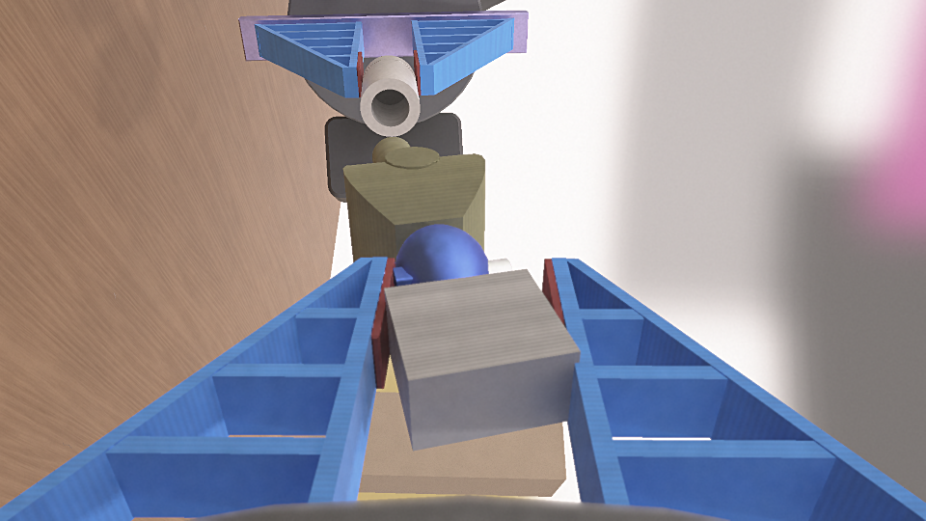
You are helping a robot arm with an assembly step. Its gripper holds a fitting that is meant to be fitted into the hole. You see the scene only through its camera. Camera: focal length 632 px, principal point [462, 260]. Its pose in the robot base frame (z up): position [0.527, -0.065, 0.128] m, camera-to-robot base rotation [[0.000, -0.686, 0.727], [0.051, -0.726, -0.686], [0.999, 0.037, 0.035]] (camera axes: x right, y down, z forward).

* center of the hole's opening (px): [390, 108]
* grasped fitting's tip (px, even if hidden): [392, 155]
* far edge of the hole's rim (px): [391, 126]
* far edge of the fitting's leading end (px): [392, 173]
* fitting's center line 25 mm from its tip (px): [414, 207]
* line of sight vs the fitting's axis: 22°
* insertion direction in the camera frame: [-0.11, -0.51, 0.85]
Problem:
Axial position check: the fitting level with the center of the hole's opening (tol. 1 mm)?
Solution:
no
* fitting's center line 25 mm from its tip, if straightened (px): [394, 210]
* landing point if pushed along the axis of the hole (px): [390, 106]
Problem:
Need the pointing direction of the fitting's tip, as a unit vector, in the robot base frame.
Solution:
[0.95, -0.23, -0.23]
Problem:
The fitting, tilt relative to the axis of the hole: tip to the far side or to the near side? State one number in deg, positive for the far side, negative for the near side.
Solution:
1
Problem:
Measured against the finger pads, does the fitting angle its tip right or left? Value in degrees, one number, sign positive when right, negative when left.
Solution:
-15
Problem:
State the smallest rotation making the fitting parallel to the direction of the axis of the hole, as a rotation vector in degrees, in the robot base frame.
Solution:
[-2, -8, 1]
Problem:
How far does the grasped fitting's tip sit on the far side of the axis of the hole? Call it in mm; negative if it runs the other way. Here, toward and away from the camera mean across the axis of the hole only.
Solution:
-0.3
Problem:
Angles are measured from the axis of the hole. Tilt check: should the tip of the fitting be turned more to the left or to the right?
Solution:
right
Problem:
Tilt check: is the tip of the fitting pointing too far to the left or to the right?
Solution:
left
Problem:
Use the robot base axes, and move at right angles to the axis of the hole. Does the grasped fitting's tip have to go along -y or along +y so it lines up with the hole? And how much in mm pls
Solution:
-y, 0.3 mm
